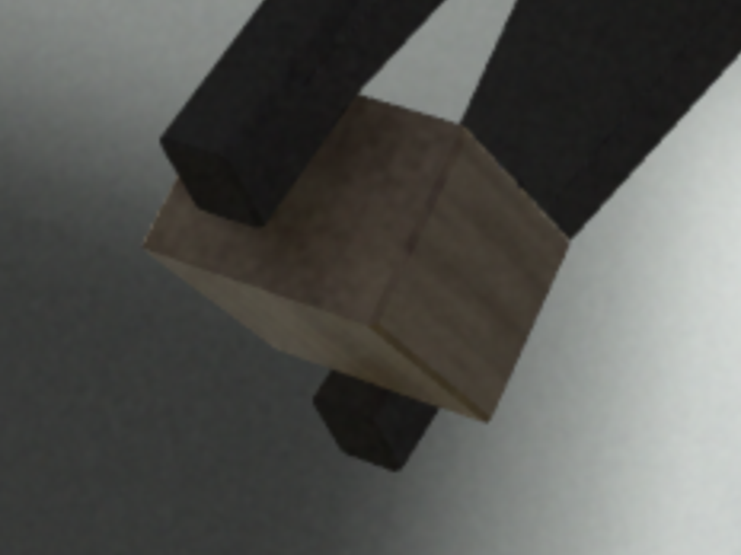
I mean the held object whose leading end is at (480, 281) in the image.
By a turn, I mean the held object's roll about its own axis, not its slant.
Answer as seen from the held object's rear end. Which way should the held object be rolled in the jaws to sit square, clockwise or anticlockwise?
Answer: Anticlockwise
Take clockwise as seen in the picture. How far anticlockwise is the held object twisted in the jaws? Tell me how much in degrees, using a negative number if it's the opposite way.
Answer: 14
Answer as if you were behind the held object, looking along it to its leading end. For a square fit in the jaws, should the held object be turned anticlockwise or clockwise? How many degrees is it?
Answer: Anticlockwise, 14 degrees
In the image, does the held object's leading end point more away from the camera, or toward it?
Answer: Toward
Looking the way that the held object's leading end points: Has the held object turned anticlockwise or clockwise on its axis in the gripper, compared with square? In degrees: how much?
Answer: Clockwise, 14 degrees
